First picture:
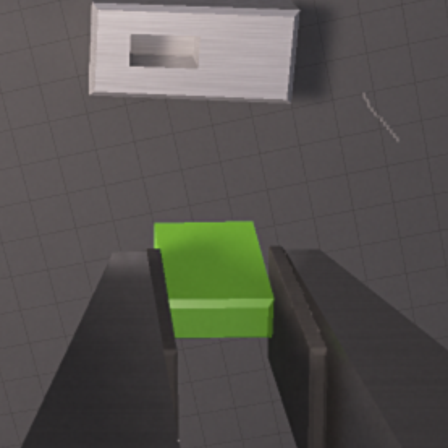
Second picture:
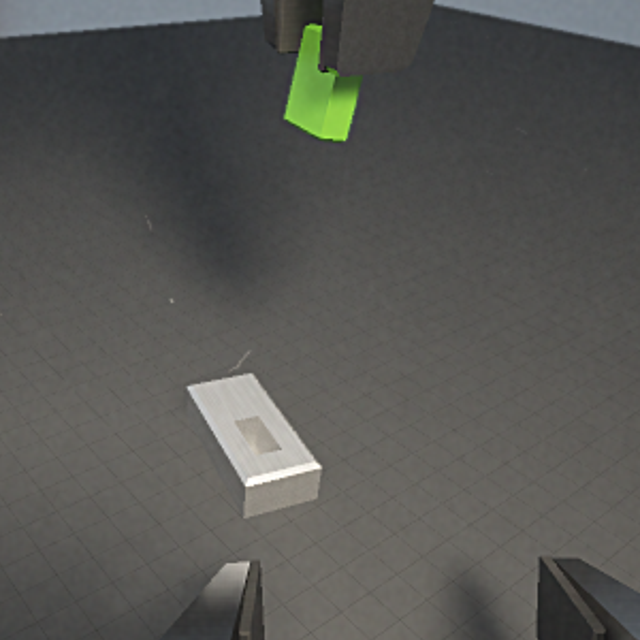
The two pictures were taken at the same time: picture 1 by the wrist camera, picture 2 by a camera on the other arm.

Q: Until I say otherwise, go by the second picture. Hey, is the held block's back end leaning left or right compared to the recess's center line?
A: right
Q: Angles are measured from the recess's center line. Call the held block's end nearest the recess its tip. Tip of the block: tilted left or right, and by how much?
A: Left by 9°
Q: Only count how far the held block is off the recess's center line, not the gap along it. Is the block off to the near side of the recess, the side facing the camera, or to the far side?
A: far
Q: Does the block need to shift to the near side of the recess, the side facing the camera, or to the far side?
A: near
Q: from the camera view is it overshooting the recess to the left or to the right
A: to the right
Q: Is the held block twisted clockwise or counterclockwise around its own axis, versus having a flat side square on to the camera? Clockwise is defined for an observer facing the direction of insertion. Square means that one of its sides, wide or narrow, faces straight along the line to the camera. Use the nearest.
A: counterclockwise
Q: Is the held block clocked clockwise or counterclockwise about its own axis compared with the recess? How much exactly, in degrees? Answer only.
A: counterclockwise, 4°
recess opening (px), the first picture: (164, 51)
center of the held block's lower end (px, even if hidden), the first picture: (202, 237)
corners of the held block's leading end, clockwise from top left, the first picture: (159, 224), (246, 222), (245, 250), (159, 251)
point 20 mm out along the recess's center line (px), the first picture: (171, 74)
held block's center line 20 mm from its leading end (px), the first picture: (218, 320)
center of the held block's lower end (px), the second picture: (313, 133)
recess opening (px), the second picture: (257, 435)
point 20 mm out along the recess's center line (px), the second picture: (261, 378)
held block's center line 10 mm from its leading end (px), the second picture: (325, 85)
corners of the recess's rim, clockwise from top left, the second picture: (233, 421), (258, 415), (281, 449), (255, 455)
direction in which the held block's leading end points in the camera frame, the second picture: [-0.20, 0.83, 0.52]
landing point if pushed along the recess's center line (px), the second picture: (283, 428)
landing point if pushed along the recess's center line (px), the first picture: (163, 85)
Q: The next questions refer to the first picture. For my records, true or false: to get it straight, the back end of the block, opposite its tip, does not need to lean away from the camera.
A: True
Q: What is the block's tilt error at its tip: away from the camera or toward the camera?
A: The tip is off by 10° toward the camera.
